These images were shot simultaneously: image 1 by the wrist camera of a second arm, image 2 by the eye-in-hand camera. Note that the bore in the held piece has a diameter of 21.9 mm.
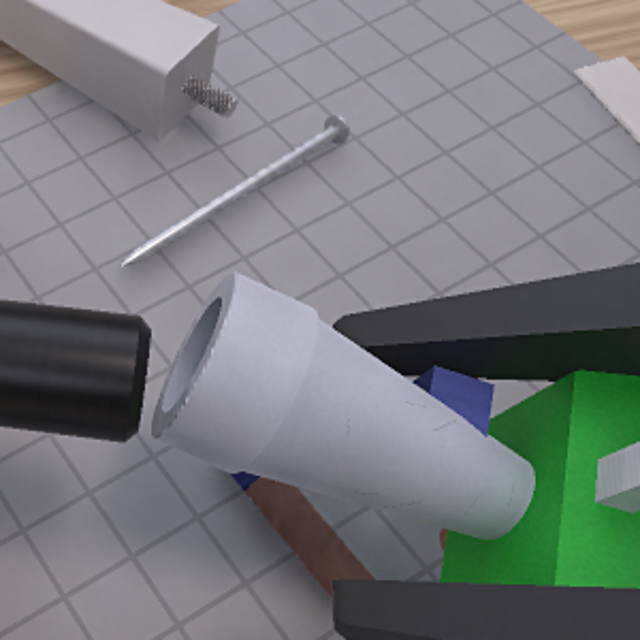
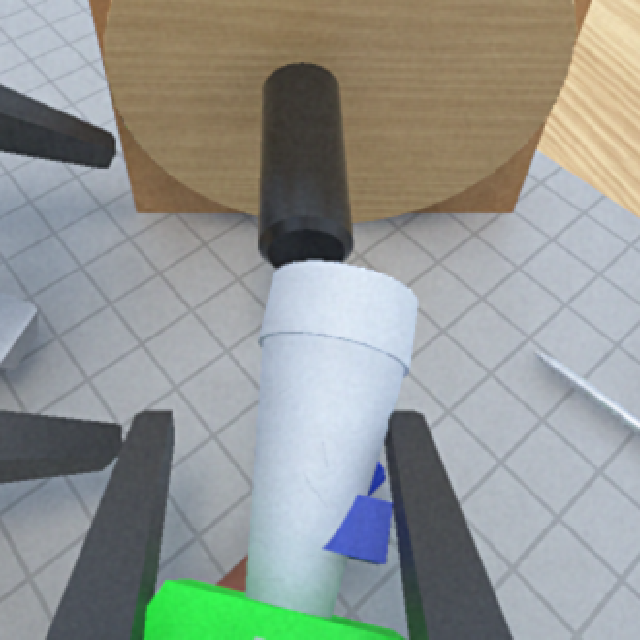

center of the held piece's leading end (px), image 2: (344, 291)
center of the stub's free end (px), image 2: (306, 253)

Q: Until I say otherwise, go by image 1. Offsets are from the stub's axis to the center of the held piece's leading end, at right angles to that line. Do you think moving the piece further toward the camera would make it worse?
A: No

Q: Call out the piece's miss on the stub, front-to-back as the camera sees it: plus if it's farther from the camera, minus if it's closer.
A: +7.1 mm

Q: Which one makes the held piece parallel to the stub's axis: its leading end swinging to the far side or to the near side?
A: far side

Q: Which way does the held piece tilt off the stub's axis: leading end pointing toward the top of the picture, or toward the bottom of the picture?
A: up

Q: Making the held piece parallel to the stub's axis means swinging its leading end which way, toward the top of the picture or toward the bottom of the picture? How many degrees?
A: 17.8 degrees down
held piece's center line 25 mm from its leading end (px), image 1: (321, 415)
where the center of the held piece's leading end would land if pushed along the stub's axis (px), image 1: (147, 349)
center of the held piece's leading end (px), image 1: (191, 354)
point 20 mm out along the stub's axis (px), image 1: (267, 396)
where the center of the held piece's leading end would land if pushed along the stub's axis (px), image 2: (342, 262)
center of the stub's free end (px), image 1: (144, 381)
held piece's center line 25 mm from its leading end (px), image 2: (323, 408)

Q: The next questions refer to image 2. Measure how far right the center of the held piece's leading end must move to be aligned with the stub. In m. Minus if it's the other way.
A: -0.0079
